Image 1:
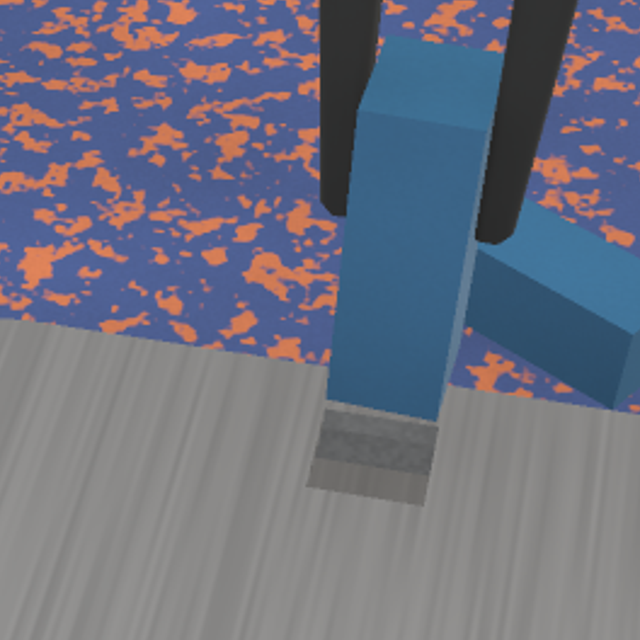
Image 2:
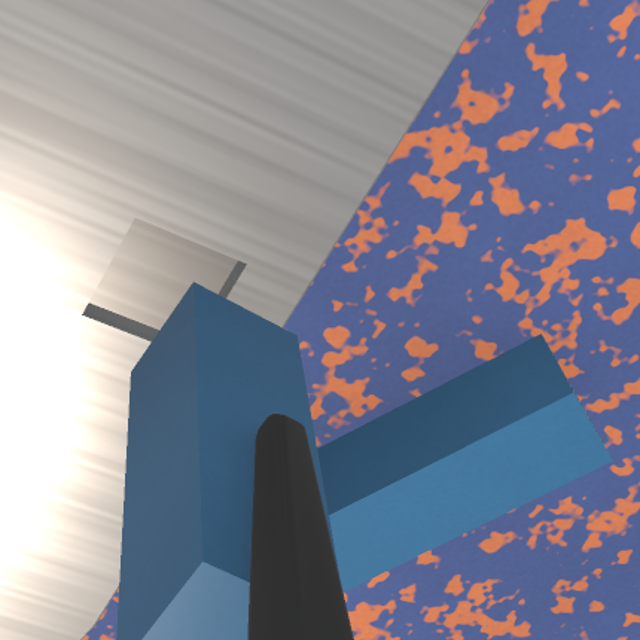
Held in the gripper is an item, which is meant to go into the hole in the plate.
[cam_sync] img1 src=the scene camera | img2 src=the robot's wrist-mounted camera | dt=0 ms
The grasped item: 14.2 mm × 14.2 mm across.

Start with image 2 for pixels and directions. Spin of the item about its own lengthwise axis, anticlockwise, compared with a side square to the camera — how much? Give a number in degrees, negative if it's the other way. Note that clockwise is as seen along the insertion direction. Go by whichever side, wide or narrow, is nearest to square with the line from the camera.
-34

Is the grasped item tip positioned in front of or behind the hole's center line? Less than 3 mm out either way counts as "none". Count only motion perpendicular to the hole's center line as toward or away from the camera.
Behind

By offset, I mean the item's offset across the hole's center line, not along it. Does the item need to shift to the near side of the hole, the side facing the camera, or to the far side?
near

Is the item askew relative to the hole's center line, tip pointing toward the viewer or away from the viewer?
Away

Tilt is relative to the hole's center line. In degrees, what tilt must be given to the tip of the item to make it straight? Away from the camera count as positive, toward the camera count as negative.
-2°

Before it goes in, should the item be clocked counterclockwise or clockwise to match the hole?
counterclockwise

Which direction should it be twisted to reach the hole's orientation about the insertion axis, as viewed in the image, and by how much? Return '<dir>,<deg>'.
counterclockwise,4

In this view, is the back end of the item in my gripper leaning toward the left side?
Yes

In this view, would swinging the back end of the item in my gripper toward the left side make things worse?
Yes

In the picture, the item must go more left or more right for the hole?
More left
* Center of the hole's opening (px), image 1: [373, 456]
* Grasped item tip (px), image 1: [393, 372]
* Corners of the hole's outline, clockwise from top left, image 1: [324, 408], [439, 426], [423, 506], [305, 486]
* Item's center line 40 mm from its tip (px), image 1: [429, 120]
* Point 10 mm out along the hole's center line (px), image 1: [382, 399]
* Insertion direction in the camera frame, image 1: [0.05, 0.65, 0.76]
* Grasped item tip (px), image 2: [213, 353]
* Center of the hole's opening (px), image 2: [163, 289]
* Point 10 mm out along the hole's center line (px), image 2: [166, 335]
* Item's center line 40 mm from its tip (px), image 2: [228, 604]
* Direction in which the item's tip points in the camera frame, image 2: [-0.04, -0.43, 0.90]
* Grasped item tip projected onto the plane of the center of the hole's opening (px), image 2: [208, 311]
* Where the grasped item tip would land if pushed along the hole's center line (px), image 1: [384, 423]
